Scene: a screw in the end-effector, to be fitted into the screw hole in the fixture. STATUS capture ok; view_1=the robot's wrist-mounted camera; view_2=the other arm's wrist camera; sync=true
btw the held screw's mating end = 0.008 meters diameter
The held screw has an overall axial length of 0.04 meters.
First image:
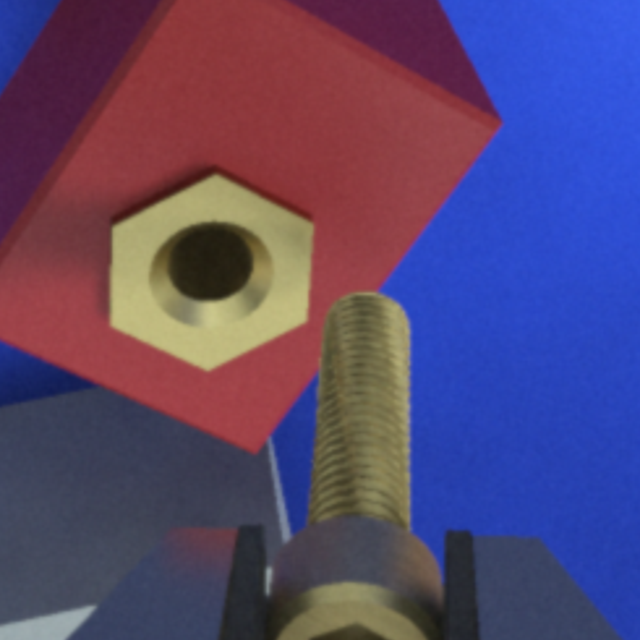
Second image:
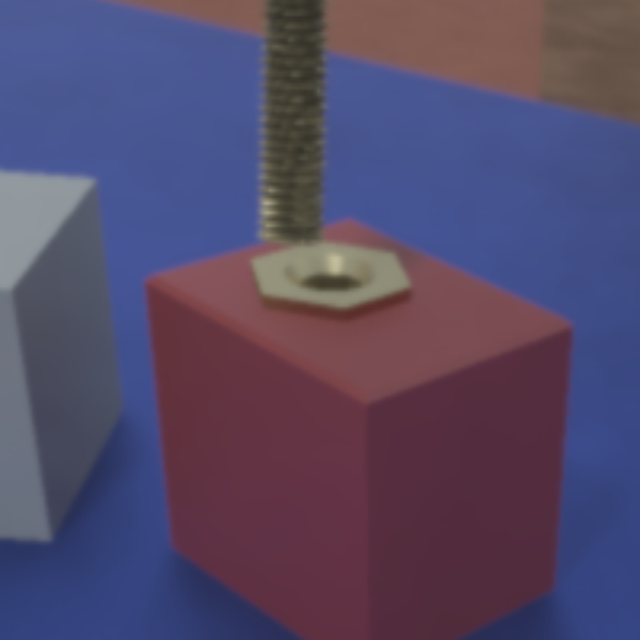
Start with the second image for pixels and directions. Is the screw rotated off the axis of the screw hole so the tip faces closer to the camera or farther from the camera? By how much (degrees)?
10 deg closer
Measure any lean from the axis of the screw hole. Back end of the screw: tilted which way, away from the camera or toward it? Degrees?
Away from the camera, 10°
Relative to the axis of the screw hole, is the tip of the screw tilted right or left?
Left
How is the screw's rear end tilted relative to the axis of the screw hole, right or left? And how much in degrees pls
3 deg right
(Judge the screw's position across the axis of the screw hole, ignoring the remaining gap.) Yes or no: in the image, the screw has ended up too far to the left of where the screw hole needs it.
Yes
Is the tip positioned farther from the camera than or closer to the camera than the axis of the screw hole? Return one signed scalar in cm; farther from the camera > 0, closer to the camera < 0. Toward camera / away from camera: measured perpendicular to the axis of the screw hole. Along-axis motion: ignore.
-1.27
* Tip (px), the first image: (366, 325)
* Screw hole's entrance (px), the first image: (211, 275)
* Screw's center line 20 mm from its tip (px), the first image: (360, 470)
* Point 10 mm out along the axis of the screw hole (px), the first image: (219, 336)
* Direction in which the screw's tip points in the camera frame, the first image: [0.04, -0.38, 0.92]
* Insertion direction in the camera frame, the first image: [-0.14, -0.39, 0.91]
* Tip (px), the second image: (291, 239)
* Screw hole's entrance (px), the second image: (330, 272)
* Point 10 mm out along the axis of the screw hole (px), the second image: (328, 197)
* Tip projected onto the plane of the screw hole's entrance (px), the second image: (294, 313)
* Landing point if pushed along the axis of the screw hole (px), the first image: (351, 269)
